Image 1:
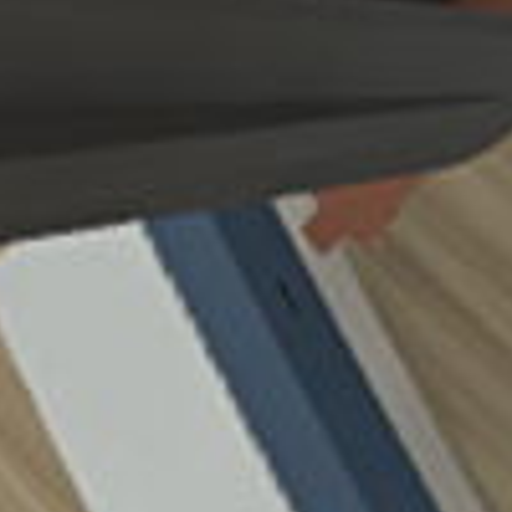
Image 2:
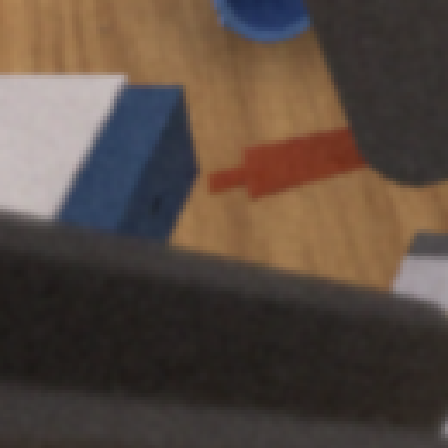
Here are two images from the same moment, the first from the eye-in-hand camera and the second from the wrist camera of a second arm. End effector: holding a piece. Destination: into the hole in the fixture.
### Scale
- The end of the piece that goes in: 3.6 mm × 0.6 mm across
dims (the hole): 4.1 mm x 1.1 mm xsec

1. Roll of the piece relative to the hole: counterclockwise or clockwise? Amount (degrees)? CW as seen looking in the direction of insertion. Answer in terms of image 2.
Hard to tell from this view: probably between 22 deg clockwise and 18 deg counterclockwise. A closer look or another angle would help.

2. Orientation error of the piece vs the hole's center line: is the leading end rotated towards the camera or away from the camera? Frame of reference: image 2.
Towards

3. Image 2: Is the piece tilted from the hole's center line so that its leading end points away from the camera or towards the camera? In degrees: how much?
Towards, 6 deg

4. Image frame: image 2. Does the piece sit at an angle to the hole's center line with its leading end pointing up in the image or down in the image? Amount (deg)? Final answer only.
Down, 14 deg

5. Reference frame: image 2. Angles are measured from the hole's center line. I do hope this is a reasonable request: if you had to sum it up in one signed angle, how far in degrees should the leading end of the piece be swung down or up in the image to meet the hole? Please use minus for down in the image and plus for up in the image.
+14°

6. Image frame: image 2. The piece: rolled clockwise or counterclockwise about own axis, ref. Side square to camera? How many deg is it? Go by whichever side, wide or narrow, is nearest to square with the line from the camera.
Unclear from this view: somewhere between 24 deg counterclockwise and 77 deg counterclockwise. I'd look again from closer, or from another side.

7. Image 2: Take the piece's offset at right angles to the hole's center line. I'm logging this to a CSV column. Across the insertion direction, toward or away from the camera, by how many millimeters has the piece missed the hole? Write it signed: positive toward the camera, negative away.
-1.8

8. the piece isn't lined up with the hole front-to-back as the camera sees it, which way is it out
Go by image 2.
back, away from the camera

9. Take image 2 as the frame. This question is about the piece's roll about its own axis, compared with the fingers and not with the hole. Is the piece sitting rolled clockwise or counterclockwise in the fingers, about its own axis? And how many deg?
Can't tell exactly from this view: probably between 7 deg clockwise and 33 deg counterclockwise. I'd look again from closer, or from another side.

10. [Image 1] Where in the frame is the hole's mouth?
[288, 297]

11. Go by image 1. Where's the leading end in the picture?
[311, 243]

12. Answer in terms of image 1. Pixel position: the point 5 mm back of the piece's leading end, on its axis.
[339, 209]

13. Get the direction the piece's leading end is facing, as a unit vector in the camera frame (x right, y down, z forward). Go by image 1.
[-0.58, 0.69, 0.43]

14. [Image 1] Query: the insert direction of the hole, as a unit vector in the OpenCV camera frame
[-0.77, 0.53, 0.35]

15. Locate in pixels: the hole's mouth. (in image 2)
[155, 206]

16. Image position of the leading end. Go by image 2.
[208, 184]

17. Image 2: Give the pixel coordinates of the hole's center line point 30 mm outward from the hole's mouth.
[409, 207]

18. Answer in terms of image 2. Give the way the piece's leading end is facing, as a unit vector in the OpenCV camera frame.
[-0.97, 0.23, 0.08]

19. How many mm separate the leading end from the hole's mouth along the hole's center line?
5.9 mm

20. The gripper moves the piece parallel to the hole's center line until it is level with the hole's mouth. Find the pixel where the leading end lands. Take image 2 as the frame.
[159, 184]

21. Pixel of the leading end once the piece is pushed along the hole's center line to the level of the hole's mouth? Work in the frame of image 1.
[267, 273]

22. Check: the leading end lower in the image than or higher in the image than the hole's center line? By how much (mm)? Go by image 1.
Higher, 3.1 mm

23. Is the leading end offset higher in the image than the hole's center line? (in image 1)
Yes

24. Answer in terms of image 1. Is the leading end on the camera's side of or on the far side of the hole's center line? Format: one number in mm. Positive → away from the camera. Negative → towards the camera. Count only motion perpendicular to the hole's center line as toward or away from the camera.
-0.7
